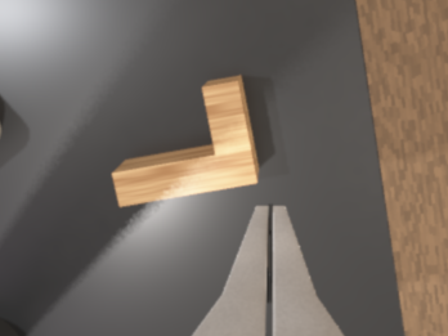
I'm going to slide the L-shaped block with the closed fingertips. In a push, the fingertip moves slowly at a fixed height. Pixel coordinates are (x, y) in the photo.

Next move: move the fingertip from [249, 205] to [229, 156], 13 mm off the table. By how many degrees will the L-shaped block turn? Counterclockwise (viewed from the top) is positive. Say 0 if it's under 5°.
16
